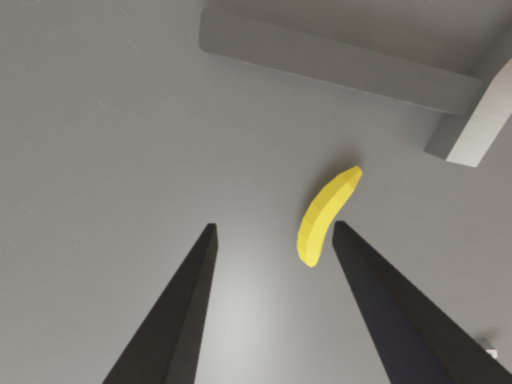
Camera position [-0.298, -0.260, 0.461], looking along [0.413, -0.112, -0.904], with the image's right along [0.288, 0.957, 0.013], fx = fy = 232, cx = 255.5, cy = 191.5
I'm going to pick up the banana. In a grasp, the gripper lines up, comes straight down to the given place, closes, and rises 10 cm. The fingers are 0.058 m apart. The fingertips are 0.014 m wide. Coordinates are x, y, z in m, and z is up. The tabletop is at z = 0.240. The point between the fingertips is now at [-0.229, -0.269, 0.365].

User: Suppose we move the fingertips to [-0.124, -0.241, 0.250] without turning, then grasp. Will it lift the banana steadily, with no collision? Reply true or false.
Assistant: true
